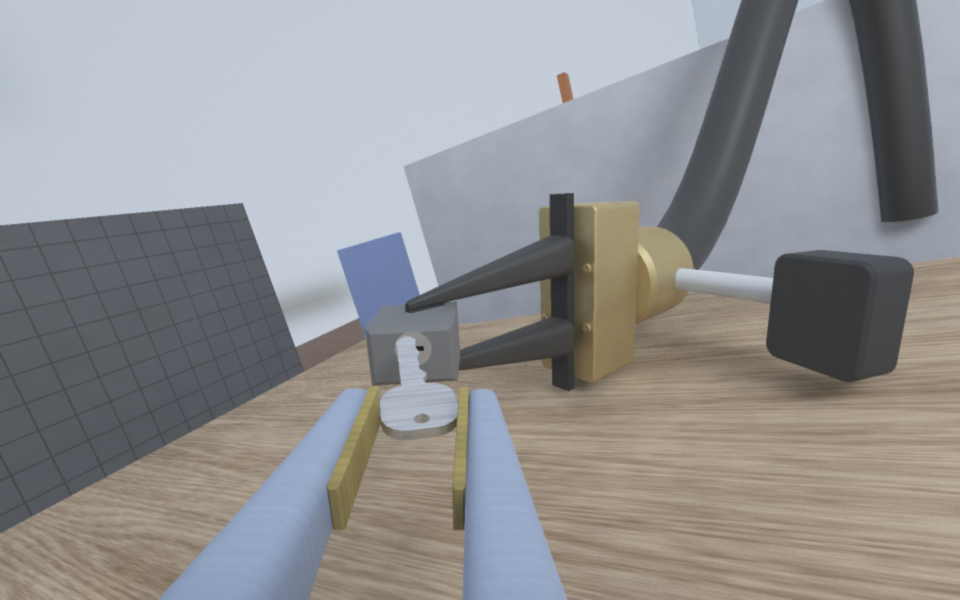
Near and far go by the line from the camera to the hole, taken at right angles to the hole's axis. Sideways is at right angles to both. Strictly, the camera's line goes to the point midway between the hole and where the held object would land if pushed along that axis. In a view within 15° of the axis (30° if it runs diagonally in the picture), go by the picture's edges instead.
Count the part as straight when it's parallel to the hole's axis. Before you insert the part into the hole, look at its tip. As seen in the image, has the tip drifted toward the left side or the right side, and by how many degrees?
The left side, 14 degrees
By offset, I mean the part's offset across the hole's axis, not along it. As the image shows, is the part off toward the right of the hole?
No
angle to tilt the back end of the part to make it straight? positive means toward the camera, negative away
+2°
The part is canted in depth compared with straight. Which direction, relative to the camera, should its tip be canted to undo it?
Away from the camera
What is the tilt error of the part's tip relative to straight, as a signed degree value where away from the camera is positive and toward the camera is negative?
-2°
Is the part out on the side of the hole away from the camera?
No
